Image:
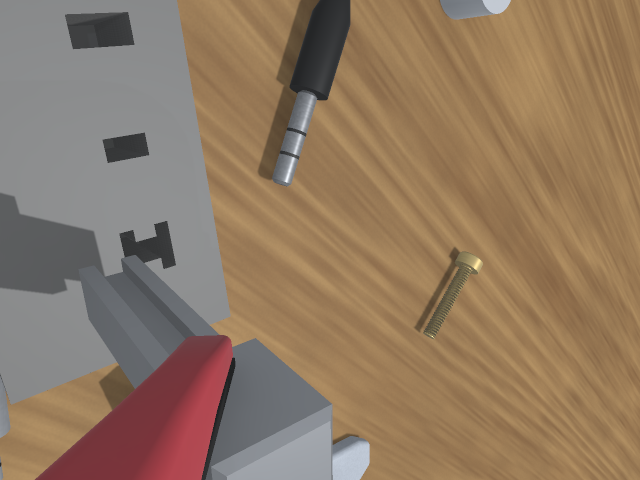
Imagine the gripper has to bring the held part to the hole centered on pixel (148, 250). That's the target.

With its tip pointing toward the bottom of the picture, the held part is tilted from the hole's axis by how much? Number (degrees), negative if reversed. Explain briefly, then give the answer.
Tip at [112, 286]
50 mm back along its center line: [245, 446]
If it were straight, that would be at [250, 407]
The difference has a component of 37.8 px toward the bottom of the picture
At about 7.74 px/mm, that's 37.8 / 7.74 = 4.9 mm
Its rear end leans asin(4.9 / 50) = 6° that way, so its tip points toward the top of the picture
Final answer: -6
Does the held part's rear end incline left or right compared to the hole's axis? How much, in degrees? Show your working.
Tip at [112, 286]
50 mm back along its center line: [245, 446]
If it were straight, that would be at [250, 407]
The difference has a component of 5.7 px left
At about 8.35 px/mm, that's 5.7 / 8.35 = 0.7 mm
Its rear end leans asin(0.7 / 50) = 1° that way, so its tip points right
Final answer: 1° left
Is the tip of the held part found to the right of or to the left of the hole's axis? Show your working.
Tip at [112, 286], hole at [148, 250]
Gap along the axis ≈ 11.2 mm
Pushed straight in, it lands at [94, 271]
Its miss has a component of 55.9 px left
Scale that way ≈ 4.98 px/mm
Offset = 55.9 / 4.98 = 11.2 mm
Final answer: left
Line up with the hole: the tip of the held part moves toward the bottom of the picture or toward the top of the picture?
up
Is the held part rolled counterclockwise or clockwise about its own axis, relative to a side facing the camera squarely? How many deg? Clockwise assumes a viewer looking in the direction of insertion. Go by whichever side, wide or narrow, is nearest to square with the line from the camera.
25° clockwise
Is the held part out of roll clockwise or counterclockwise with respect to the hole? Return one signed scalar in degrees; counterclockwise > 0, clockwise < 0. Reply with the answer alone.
-2
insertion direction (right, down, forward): [-0.61, -0.20, 0.77]
